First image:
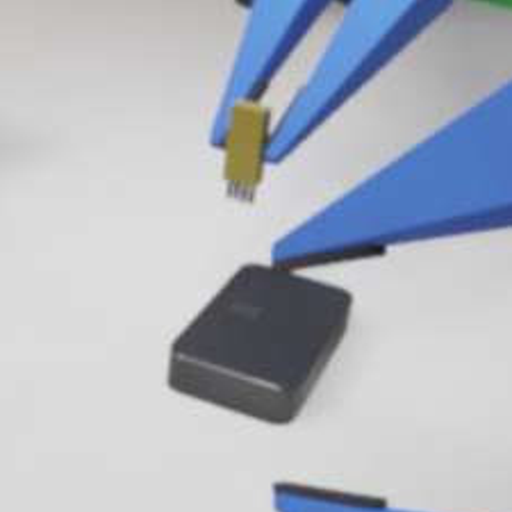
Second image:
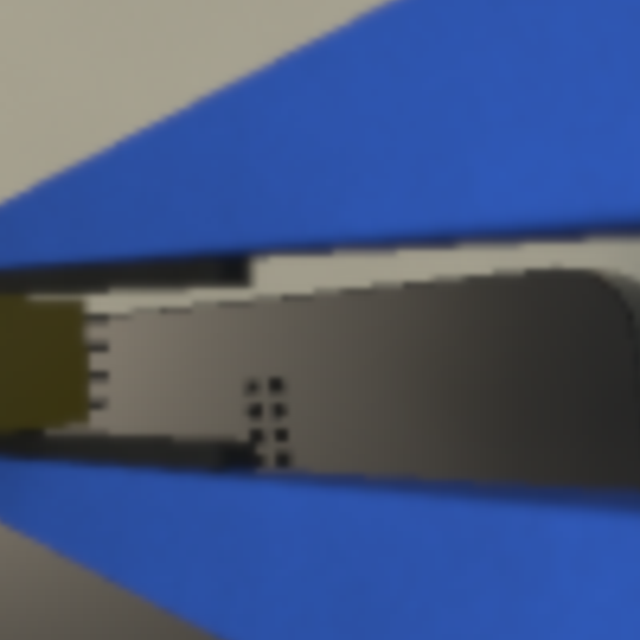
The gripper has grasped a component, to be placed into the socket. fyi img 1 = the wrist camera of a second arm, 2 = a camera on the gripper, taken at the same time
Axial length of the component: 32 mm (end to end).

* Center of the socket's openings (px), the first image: (245, 310)
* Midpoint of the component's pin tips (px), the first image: (239, 201)
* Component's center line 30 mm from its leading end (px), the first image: (251, 110)
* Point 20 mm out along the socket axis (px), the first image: (253, 256)
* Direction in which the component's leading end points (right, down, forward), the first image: [-0.06, 0.83, 0.55]
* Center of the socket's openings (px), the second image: (267, 423)
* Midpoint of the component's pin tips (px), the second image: (92, 361)
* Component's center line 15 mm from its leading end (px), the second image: (14, 362)
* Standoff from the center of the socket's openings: 37.8 mm
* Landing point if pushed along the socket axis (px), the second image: (254, 358)
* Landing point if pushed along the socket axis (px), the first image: (225, 305)
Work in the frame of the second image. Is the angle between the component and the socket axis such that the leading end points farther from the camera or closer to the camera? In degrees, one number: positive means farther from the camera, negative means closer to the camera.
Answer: 0
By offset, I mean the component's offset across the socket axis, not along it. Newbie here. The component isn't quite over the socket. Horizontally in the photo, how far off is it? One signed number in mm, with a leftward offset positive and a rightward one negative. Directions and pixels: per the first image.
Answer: +6.7 mm
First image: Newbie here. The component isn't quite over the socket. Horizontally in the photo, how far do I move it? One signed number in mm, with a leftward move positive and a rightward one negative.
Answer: -6.7 mm
